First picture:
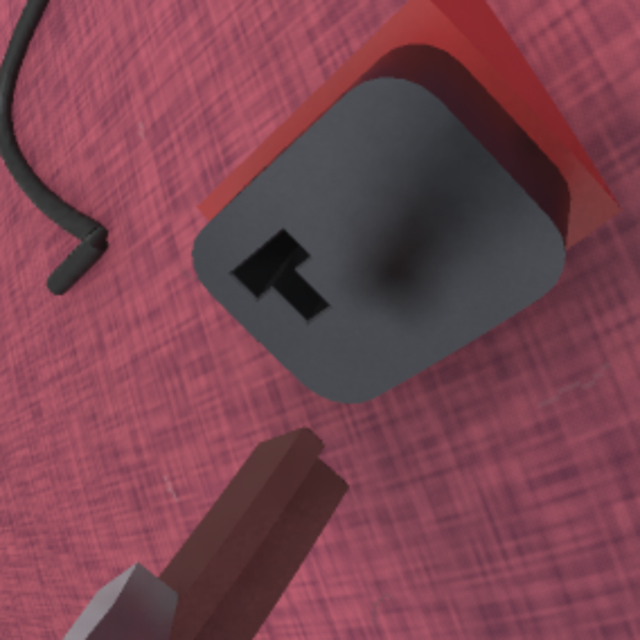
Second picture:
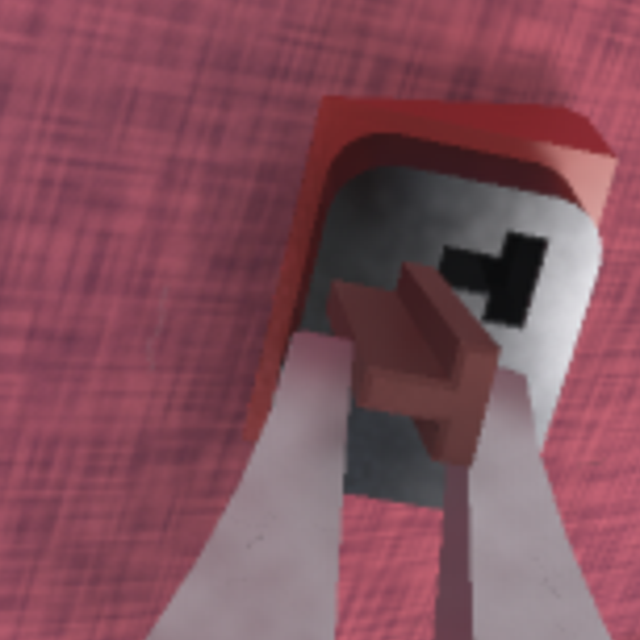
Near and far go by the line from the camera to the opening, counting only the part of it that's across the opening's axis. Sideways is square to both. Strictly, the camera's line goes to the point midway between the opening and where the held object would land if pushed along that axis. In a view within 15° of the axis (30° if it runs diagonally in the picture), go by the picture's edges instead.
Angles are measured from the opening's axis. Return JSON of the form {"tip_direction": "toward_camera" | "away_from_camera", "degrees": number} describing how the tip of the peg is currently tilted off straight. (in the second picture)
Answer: {"tip_direction": "away_from_camera", "degrees": 11}

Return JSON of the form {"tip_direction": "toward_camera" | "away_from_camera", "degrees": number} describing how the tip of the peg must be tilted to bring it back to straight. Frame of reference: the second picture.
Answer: {"tip_direction": "toward_camera", "degrees": 11}

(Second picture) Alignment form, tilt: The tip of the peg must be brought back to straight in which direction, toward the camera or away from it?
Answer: The tip must be brought back 11° toward the camera.

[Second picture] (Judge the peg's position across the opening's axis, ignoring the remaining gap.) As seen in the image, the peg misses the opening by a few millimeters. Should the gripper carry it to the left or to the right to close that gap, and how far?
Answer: To the right, 14 mm

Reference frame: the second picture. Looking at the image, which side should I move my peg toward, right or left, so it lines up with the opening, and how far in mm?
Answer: Right, 14 mm

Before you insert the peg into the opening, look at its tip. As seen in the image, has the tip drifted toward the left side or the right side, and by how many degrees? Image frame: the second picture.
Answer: The left side, 5 degrees

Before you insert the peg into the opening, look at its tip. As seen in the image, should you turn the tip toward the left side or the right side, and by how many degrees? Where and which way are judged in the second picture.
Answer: The right side, 5 degrees

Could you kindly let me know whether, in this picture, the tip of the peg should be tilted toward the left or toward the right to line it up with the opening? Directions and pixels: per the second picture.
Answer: The tip should be tilted toward the right.

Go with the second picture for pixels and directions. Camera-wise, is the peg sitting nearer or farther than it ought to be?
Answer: nearer

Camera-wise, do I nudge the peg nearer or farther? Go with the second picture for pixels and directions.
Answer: farther
